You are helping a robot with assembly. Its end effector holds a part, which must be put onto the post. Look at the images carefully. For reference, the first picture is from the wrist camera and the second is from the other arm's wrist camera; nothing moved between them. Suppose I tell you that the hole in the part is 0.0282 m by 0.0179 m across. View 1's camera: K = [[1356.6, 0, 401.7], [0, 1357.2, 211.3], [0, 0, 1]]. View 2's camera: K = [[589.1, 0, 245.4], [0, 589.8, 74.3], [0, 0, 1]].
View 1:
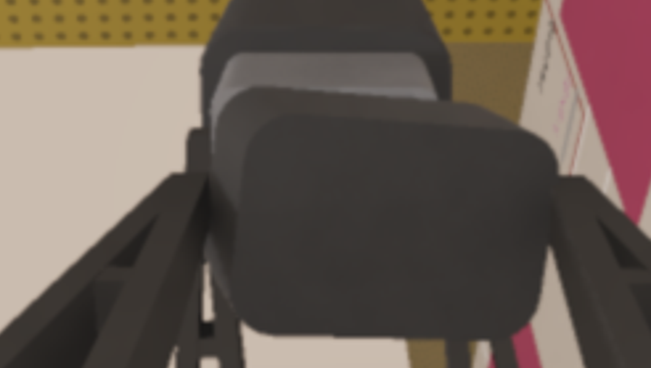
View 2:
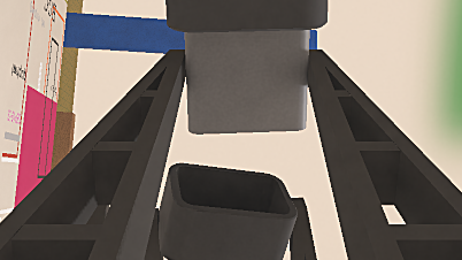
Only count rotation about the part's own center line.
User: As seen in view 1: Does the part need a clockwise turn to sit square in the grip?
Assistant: no
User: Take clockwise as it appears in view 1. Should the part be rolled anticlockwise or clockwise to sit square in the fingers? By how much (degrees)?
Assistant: anticlockwise, 7°
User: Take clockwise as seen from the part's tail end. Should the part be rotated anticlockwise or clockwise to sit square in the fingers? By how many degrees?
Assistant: anticlockwise, 7°
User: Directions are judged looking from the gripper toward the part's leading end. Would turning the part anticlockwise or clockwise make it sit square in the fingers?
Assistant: anticlockwise
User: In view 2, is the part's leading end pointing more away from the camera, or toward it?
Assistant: toward
